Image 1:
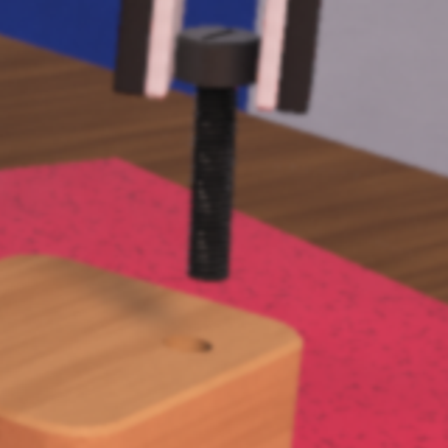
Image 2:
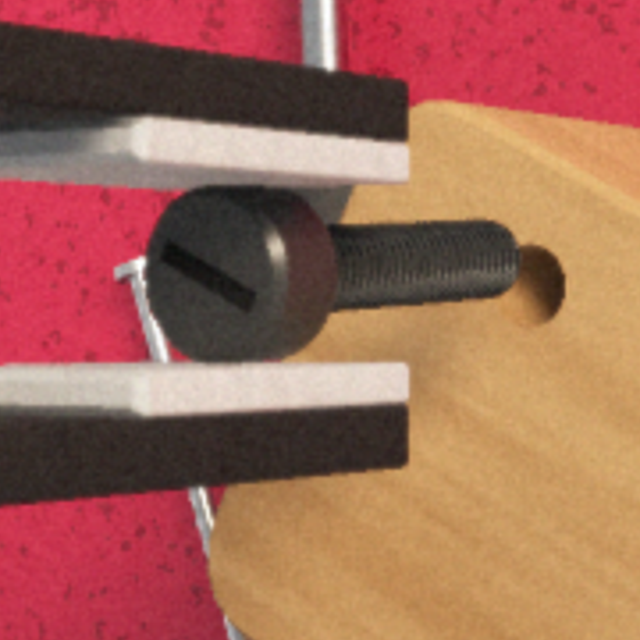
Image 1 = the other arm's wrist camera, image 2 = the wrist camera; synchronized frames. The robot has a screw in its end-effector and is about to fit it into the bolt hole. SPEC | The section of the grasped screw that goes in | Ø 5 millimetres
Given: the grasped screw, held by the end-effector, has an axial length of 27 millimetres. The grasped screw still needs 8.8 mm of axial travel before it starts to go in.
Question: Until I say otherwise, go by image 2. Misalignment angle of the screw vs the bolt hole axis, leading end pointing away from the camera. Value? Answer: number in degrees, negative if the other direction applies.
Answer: -1
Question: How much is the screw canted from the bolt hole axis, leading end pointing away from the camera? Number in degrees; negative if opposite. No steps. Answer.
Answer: -1
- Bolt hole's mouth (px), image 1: (187, 344)
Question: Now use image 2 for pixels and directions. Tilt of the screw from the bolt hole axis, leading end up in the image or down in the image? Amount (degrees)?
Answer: Up, 3°
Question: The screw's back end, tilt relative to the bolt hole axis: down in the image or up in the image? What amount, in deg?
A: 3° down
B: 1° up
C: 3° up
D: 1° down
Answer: A
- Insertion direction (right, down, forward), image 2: [0.42, 0.00, 0.91]
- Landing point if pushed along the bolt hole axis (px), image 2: (561, 261)
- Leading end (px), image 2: (489, 258)
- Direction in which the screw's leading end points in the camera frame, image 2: [0.44, -0.05, 0.90]
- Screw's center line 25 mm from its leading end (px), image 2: (230, 274)
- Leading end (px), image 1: (207, 276)
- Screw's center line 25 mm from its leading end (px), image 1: (218, 51)
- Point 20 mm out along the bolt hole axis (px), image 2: (351, 282)
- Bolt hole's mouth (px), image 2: (529, 286)
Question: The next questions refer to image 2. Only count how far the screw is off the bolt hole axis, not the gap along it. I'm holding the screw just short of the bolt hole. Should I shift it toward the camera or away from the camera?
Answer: I should shift it away from the camera.
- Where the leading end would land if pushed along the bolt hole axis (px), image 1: (200, 353)
